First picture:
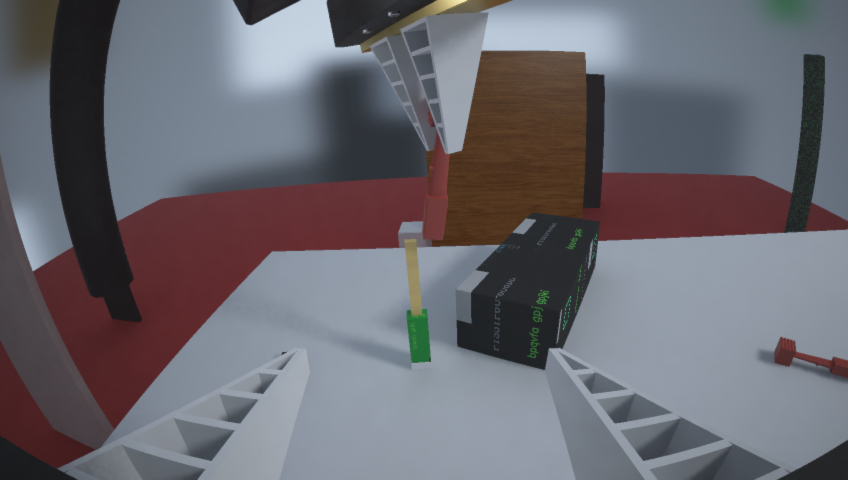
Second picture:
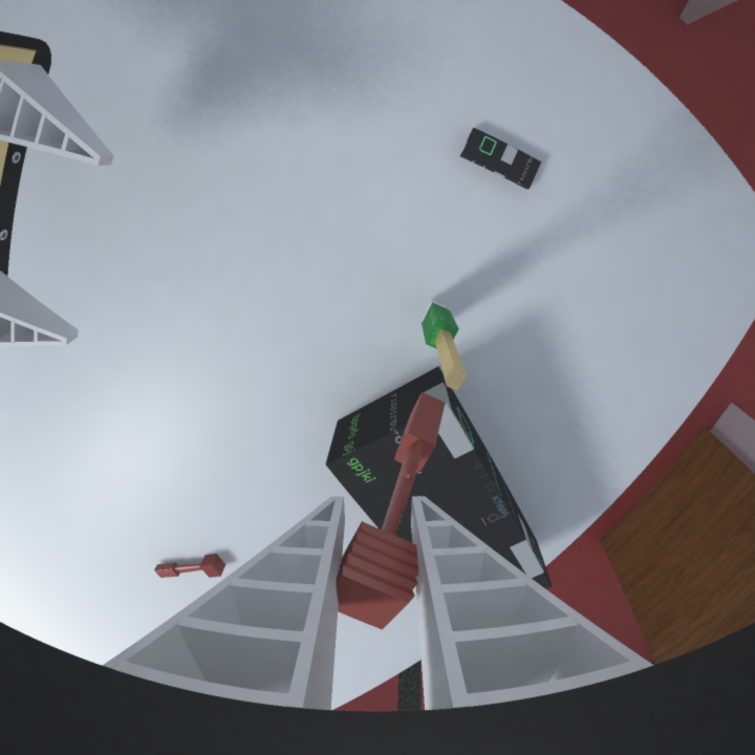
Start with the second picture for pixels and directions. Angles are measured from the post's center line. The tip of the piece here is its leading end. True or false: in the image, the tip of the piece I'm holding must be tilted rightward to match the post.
False

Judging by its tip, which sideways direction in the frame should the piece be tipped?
Left

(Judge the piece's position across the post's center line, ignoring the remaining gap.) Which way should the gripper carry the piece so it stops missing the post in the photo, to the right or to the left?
It should carry it to the right.

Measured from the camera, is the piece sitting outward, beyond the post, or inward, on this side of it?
Outward

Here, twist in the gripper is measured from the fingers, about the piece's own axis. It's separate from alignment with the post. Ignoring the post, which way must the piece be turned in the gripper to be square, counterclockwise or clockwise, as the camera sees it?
It must be turned counterclockwise in the gripper.

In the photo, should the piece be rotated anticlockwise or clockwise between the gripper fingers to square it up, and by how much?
It should be rotated 20° anticlockwise between the fingers.
